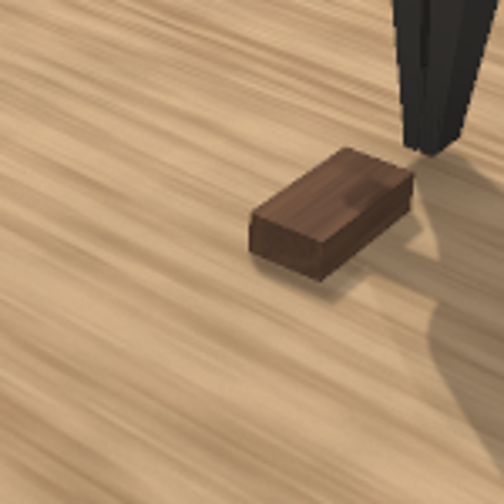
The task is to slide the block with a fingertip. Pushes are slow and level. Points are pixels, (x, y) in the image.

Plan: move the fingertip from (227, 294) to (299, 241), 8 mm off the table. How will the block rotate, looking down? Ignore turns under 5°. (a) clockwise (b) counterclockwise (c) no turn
c
